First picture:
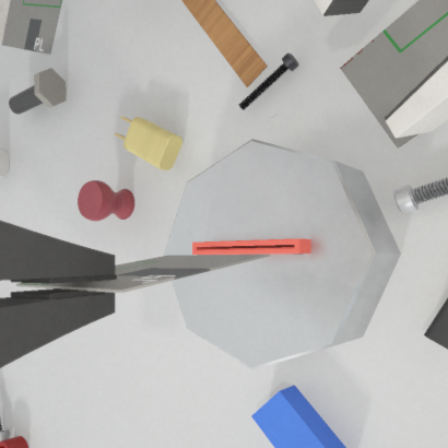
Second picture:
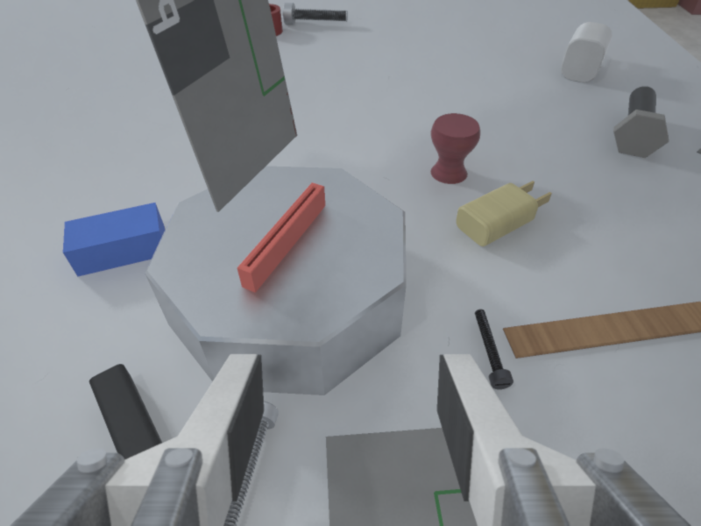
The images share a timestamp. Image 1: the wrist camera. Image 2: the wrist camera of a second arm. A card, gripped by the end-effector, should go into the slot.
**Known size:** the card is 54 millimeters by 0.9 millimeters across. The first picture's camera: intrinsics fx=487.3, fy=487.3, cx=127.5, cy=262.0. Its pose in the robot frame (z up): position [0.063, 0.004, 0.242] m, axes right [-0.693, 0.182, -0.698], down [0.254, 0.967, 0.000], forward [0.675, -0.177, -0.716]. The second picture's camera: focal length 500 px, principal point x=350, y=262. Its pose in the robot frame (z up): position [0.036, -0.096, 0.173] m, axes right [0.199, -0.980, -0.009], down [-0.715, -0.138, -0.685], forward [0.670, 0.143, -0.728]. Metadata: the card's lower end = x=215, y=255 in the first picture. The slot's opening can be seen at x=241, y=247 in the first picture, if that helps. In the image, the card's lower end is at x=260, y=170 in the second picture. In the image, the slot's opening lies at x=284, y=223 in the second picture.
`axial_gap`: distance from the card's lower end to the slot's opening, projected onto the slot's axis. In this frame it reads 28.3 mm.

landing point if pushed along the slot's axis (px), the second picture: x=270, y=225
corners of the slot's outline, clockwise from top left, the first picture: x=197, y=246, x=291, y=244, x=291, y=247, x=197, y=249
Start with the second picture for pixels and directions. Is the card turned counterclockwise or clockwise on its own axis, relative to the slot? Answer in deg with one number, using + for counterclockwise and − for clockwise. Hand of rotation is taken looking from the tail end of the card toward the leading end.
0
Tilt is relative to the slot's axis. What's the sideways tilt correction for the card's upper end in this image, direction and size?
Right, 6°
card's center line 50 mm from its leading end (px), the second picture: x=221, y=34
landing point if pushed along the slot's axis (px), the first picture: x=248, y=256
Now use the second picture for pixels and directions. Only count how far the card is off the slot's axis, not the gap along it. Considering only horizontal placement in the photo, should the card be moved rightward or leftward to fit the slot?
It should be moved rightward.
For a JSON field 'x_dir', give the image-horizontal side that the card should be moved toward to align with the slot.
right
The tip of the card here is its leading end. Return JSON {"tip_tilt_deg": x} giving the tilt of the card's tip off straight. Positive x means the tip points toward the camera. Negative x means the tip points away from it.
{"tip_tilt_deg": 5}
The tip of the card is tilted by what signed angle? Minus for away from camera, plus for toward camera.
+5°
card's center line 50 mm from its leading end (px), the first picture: x=138, y=271
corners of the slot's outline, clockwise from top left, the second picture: x=312, y=187, x=315, y=188, x=250, y=264, x=247, y=263
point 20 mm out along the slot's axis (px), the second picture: x=278, y=185
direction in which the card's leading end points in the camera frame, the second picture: [0.12, 0.73, 0.68]
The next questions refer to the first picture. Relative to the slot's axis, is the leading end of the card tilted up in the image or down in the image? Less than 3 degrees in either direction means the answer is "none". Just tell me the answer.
up
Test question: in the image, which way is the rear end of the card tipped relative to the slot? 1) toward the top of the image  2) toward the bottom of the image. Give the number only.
2
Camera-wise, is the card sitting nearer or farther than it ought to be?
nearer
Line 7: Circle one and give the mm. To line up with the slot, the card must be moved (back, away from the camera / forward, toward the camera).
Back, away from the camera, 4.2 mm
